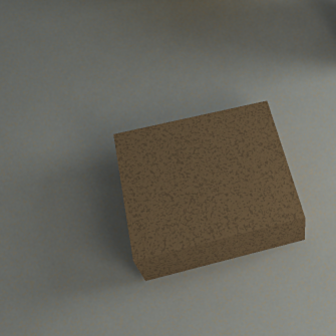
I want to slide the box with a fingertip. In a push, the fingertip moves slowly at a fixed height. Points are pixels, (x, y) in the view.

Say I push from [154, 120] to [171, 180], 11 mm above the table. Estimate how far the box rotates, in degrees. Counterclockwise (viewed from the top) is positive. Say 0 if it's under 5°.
13
